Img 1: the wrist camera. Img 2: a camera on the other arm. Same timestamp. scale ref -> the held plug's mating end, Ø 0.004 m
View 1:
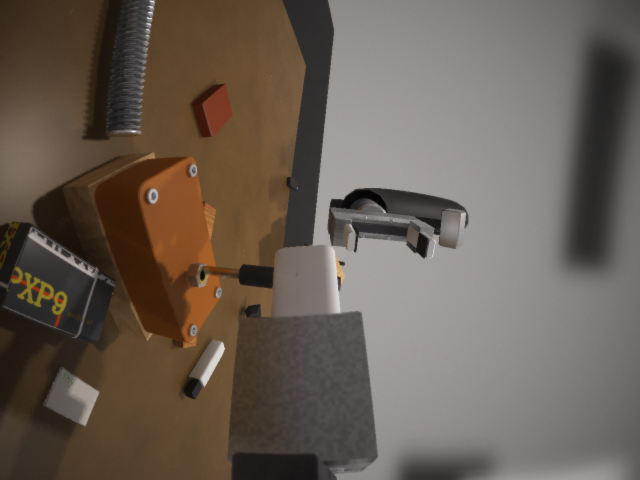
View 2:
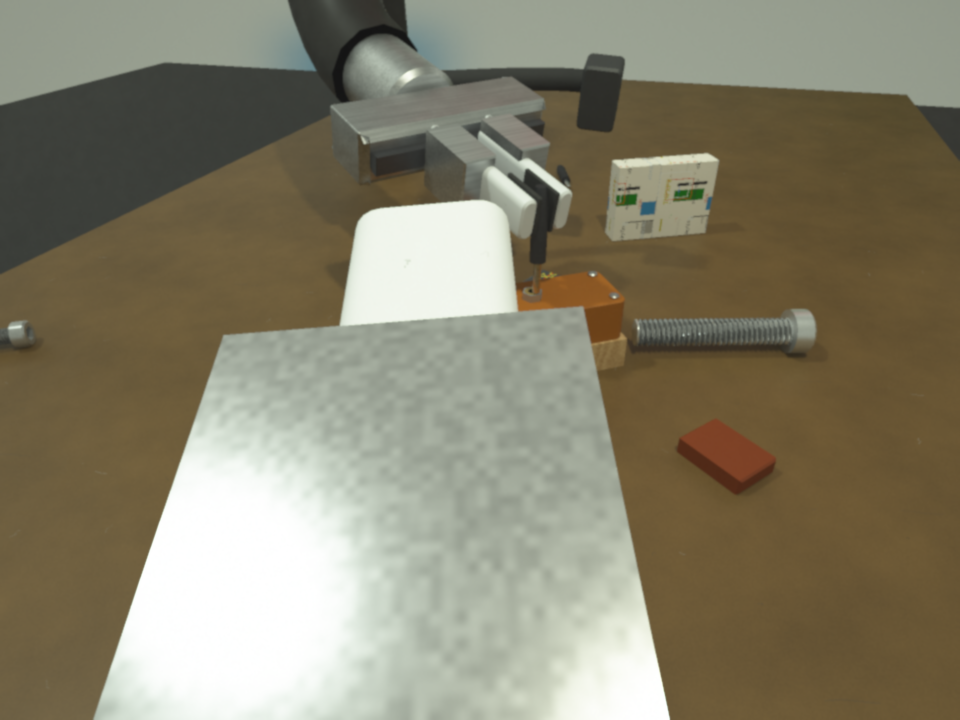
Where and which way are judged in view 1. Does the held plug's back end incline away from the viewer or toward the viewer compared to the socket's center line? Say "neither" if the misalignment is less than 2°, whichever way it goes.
neither
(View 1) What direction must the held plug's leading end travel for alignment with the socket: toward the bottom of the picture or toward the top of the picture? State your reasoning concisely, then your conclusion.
Tip at (204, 270), socket at (202, 275)
Gap along the axis ≈ 0.2 mm
Pushed straight in, it lands at (204, 270)
Its miss has a component of 5.8 px toward the top of the picture
Scale that way ≈ 2.38 px/mm
Offset = 5.8 / 2.38 = 2.4 mm
=> down
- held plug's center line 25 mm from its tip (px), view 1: (259, 276)
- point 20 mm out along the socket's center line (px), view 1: (245, 281)
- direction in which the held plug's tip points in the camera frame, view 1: [-0.98, -0.07, 0.20]
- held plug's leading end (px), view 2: (536, 292)
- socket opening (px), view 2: (532, 291)
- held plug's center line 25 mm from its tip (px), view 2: (538, 248)
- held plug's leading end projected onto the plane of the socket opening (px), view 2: (536, 292)
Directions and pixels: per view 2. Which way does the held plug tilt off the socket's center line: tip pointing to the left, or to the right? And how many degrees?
1° left
